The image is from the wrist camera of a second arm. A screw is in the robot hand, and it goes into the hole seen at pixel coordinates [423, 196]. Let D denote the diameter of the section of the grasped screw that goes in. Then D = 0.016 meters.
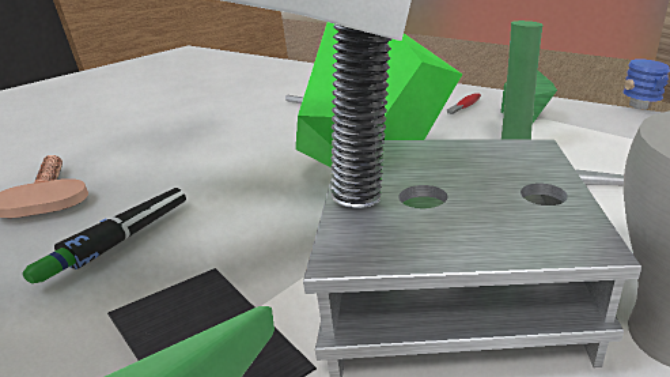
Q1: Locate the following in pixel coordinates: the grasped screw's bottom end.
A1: (356, 197)
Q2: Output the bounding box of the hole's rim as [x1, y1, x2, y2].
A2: [398, 185, 447, 208]
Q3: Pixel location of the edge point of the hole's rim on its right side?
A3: (447, 195)
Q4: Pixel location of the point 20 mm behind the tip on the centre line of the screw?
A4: (358, 138)
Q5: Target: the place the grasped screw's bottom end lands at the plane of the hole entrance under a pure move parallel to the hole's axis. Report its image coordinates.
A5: (356, 200)
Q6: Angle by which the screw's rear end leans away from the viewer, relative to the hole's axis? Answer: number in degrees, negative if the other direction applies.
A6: 2
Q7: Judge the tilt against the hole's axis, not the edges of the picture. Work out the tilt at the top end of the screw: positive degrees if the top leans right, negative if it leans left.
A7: +6°
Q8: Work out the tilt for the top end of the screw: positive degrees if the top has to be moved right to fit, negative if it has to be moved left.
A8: -6°
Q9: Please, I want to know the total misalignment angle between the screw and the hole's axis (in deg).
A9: 7
